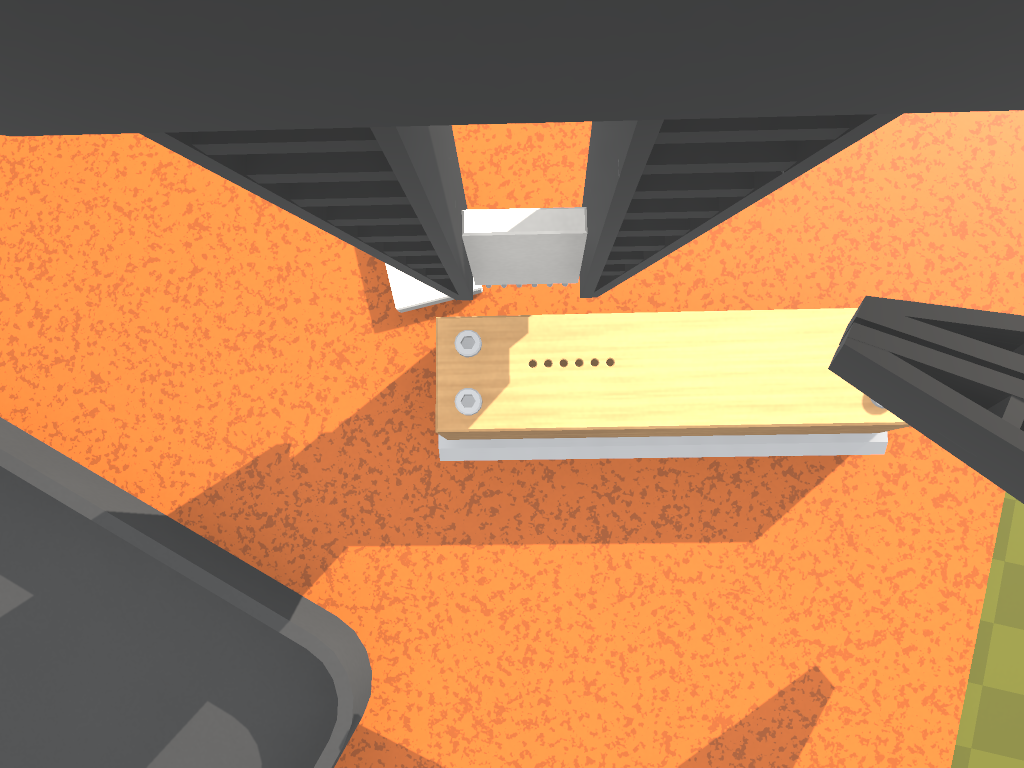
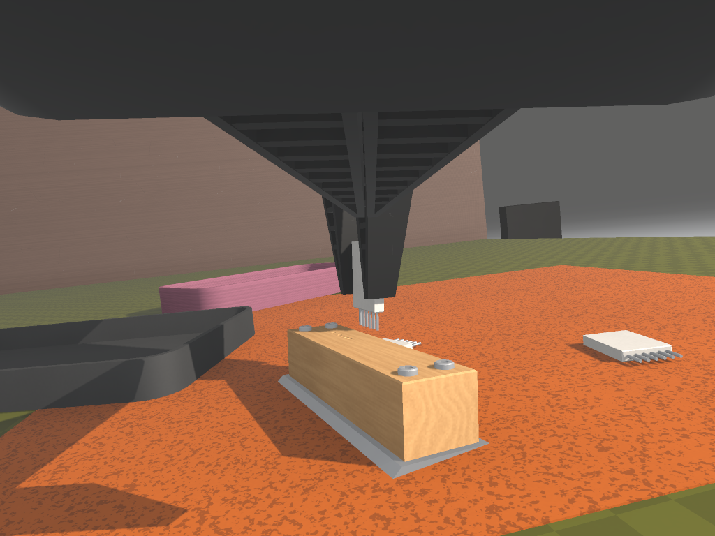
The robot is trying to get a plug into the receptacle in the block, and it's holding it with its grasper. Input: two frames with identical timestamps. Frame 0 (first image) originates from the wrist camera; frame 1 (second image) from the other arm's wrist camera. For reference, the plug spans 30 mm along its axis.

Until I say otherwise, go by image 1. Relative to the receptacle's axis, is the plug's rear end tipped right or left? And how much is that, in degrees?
right, 1 deg

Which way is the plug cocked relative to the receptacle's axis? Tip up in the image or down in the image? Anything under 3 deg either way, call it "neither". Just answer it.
neither

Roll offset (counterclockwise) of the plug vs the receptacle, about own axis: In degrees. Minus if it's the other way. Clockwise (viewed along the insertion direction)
0

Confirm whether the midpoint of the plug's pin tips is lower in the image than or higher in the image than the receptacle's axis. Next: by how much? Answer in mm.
higher, 13 mm

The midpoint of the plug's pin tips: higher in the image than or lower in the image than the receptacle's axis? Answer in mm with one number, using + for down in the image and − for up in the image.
-13
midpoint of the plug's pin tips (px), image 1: (526, 284)
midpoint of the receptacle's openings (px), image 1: (571, 363)
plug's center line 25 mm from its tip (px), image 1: (524, 233)
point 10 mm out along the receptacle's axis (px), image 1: (573, 351)
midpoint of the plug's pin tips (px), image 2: (368, 327)
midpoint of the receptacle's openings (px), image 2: (341, 335)
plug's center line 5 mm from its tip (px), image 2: (368, 313)
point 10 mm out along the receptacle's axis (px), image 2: (340, 304)
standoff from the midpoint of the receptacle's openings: 0 mm
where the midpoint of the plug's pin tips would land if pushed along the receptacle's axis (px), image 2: (368, 328)
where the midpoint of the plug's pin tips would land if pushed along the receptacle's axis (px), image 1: (526, 284)

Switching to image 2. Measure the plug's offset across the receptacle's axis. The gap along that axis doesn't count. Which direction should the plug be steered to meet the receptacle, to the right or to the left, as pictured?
It should be steered to the left.

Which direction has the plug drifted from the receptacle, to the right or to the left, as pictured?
It has drifted to the right.
